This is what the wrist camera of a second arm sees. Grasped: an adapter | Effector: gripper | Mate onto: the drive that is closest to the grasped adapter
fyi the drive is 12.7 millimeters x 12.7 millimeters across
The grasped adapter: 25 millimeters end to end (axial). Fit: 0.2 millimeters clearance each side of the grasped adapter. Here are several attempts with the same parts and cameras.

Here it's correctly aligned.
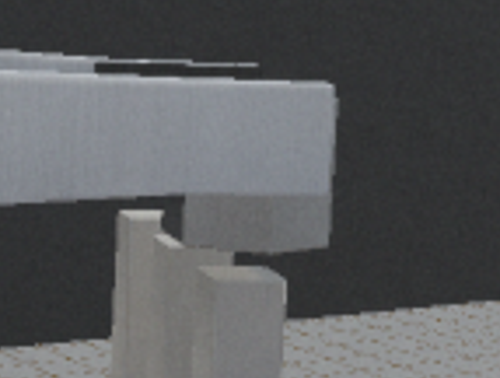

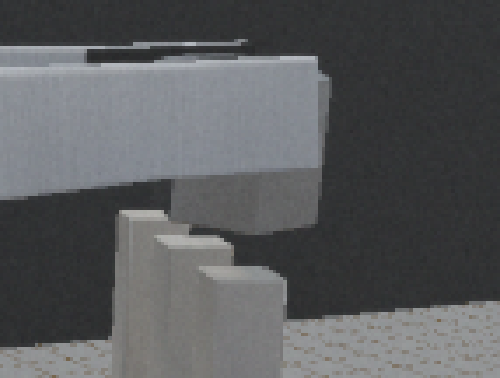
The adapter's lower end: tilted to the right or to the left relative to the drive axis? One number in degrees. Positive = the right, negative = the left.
-2

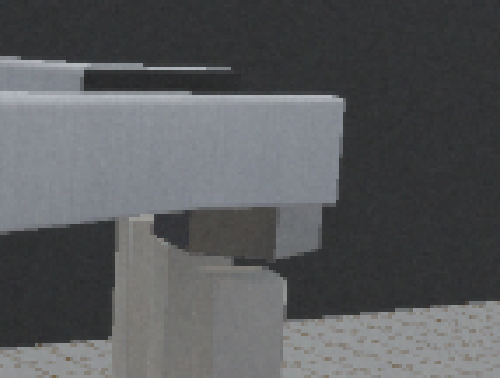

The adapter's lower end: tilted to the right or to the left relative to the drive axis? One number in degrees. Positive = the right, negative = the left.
-1

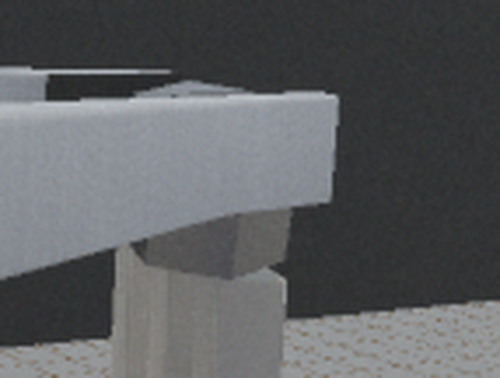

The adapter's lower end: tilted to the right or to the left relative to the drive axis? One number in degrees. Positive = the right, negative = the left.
-4

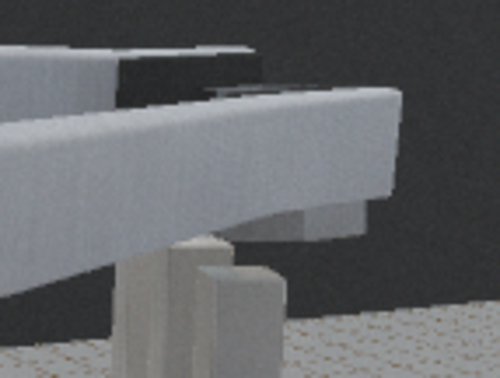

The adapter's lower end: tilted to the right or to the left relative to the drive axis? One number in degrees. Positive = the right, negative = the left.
4

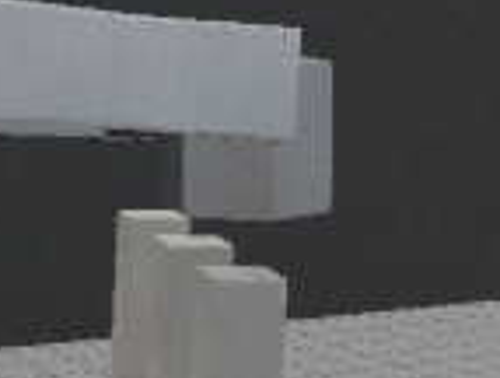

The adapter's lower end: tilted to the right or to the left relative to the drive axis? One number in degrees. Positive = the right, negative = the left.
3

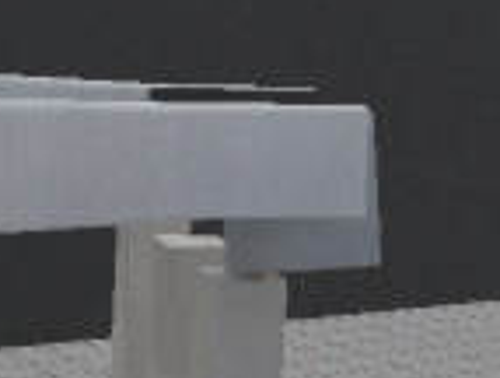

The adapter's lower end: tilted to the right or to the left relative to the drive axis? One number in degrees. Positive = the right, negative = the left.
6

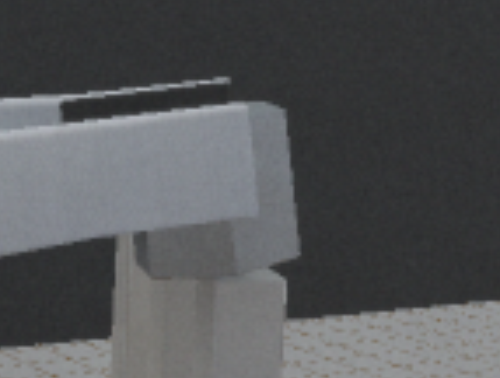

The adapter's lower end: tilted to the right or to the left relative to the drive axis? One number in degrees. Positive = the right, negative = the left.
9
